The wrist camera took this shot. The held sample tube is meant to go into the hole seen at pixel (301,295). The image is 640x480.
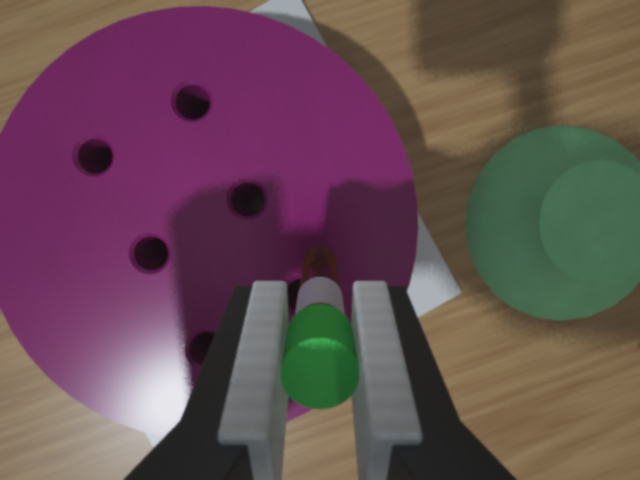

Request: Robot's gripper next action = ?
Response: Swing the held sample tube's back end 12° toward the top of the picture, pivoting on its tip. Move the held sample tube 0.57 cm to the left and 1.11 cm toward the bottom of the picture. Then guide it straight in.

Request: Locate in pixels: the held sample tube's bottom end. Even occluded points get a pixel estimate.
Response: (320, 261)

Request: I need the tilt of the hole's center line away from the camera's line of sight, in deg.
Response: 10°

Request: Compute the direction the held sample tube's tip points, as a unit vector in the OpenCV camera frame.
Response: [0.00, -0.23, 0.97]

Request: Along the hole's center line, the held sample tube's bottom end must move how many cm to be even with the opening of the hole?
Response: Unclear from nearly end-on: probably 0.00 to 1.30 cm. A side view would settle it.

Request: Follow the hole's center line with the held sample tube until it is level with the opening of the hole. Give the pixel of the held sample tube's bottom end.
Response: (319, 260)

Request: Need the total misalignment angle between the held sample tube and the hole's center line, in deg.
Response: 12°
